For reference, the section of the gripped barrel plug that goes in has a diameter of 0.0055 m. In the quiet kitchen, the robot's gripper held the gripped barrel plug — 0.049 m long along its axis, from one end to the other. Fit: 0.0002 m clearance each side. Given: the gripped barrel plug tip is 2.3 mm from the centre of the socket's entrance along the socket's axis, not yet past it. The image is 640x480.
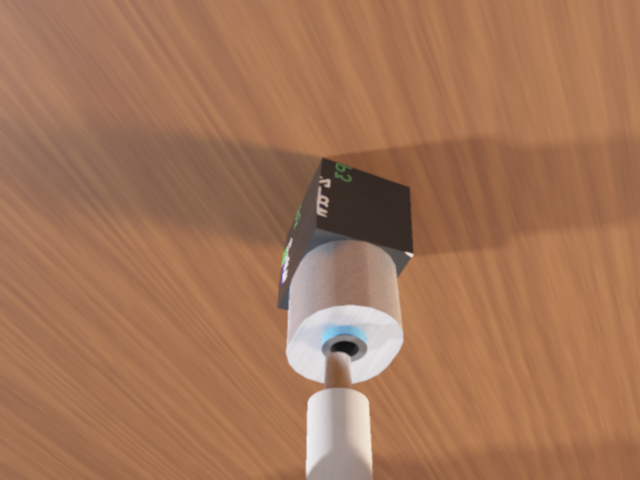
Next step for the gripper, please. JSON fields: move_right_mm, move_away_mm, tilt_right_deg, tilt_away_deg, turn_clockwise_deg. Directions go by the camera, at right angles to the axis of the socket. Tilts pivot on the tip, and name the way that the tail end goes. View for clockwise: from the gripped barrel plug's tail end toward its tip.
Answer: {"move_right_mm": 1.5, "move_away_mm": 0.6, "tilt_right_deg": 0, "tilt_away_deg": 0, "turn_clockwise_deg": 0}

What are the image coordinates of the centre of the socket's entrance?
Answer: [344, 349]

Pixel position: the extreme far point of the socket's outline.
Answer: [344, 357]

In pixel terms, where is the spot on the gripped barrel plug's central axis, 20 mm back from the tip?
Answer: [339, 448]

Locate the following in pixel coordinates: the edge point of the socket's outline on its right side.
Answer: [358, 348]

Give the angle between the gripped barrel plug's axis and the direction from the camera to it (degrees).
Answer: 54°

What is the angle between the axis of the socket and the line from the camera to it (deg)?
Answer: 54°

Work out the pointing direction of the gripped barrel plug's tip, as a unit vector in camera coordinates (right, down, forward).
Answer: [0.00, -0.70, 0.72]

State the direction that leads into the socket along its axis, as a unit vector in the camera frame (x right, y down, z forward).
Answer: [0.00, -0.70, 0.72]

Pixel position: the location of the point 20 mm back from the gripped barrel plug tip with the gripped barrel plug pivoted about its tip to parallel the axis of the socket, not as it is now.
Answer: [339, 448]

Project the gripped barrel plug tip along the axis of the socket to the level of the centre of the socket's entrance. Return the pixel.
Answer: [337, 347]
